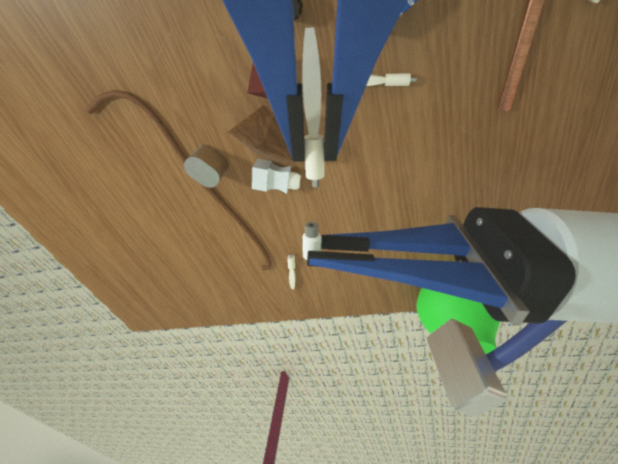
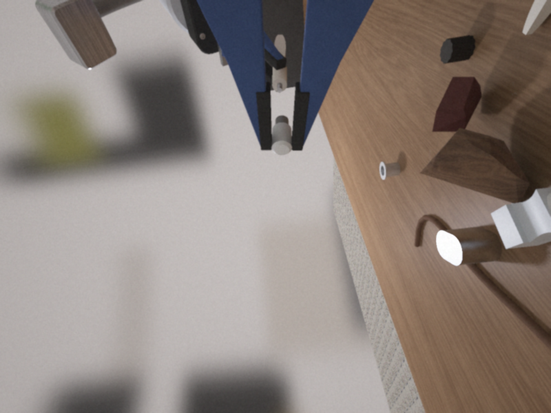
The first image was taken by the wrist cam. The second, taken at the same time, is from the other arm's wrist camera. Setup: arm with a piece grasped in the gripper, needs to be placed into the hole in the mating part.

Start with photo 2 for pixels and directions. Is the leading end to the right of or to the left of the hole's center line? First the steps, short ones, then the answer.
Leading end at (279, 90), hole at (281, 120)
Gap along the axis ≈ 25.5 mm
Pushed straight in, it lands at (279, 117)
Its miss has a component of 2.7 px to the left
Scale that way ≈ 1.69 px/mm
Offset = 2.7 / 1.69 = 1.6 mm
=> Left
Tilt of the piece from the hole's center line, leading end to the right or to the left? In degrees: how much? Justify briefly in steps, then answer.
Leading end at (279, 90)
50 mm back along its center line: (279, 50)
If it were straight, that would be at (280, 47)
The difference has a component of 0.1 px to the left
At about 1.35 px/mm, that's 0.1 / 1.35 = 0.1 mm
Its back end leans asin(0.1 / 50) = 0° that way
=> 0 deg
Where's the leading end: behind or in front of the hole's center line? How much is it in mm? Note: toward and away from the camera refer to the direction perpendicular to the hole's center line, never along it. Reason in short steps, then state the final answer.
Photo 2: leading end at (279, 90), hole at (281, 120)
Photo 1: leading end at (315, 186), hole at (311, 224)
Let g be the gap along the axis, d the offset away from photo 2's camera, and s the offset to the right in photo 2
s ≈ -1.6 mm
In photo 2 it looks 18.3 mm out along the axis: 0.65 g - 0.76 d - 0.01 s = 18.3
In photo 1 it looks 2.2 mm across the axis (right is positive): -1.0 d + 0.01 s = 2.2
Solving: g = 25.5 mm, d = -2.2 mm
=> 2.2 mm in front
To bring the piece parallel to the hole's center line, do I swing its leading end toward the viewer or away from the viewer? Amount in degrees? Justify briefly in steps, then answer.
Leading end at (279, 90)
50 mm back along its center line: (279, 50)
If it were straight, that would be at (280, 47)
The difference has a component of 2.4 px away from the viewer
At about 1.38 px/mm, that's 2.4 / 1.38 = 1.7 mm
Its back end leans asin(1.7 / 50) = 2° that way, so its leading end points toward the viewer
=> 2 deg away
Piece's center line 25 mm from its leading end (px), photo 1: (313, 139)
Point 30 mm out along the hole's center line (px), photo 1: (311, 176)
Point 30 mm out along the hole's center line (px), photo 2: (282, 89)
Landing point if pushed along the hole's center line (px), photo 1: (315, 226)
